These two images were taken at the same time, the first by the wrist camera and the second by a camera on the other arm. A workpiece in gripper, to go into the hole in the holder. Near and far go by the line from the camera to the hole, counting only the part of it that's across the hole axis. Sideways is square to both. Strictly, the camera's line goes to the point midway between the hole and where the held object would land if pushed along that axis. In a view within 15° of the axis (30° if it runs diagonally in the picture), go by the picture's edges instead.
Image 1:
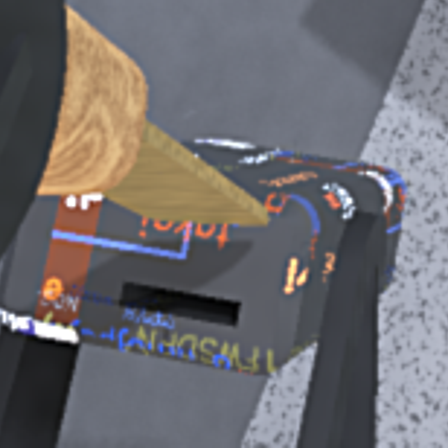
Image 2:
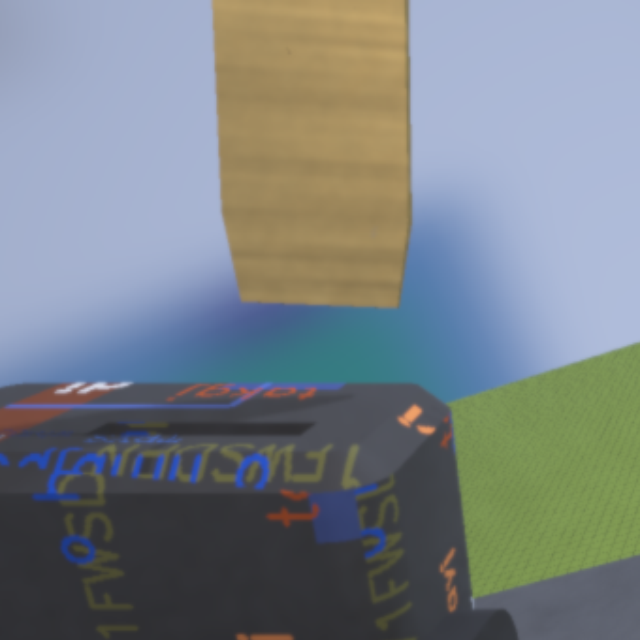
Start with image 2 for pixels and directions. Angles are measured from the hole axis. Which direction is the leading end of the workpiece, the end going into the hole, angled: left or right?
left
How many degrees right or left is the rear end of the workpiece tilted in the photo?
8° right.
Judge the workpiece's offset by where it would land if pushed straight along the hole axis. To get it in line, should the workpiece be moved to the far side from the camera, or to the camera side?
To the camera side, 9.0 mm.
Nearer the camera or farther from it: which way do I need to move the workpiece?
Nearer the camera.
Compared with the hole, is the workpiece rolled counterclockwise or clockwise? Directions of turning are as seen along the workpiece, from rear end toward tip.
Counterclockwise
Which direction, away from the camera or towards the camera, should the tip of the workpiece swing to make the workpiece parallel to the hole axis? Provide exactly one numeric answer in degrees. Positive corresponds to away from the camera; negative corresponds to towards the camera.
10
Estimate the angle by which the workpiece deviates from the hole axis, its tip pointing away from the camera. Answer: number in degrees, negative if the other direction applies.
-10
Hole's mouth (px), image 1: (179, 304)
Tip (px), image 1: (219, 220)
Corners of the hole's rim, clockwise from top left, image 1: (123, 281), (241, 302), (236, 327), (118, 305)
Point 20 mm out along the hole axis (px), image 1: (128, 326)
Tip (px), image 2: (321, 305)
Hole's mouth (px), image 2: (202, 428)
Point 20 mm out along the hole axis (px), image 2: (147, 179)
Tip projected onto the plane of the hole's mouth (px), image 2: (334, 385)
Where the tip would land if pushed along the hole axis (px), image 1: (235, 215)
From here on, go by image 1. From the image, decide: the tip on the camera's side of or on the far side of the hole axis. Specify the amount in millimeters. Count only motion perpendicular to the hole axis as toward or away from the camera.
Camera's side, 11.4 mm
